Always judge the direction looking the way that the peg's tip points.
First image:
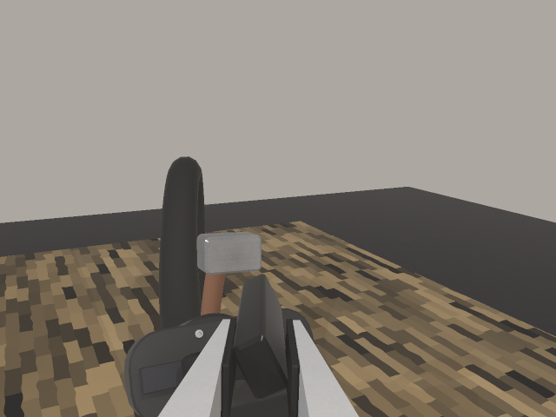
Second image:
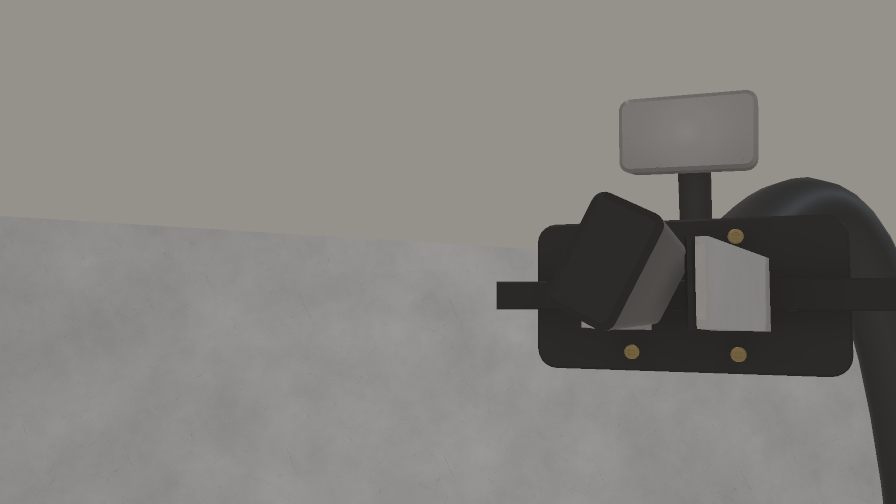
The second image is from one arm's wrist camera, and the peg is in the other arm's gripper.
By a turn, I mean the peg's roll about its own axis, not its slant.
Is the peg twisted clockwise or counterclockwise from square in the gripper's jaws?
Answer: counterclockwise
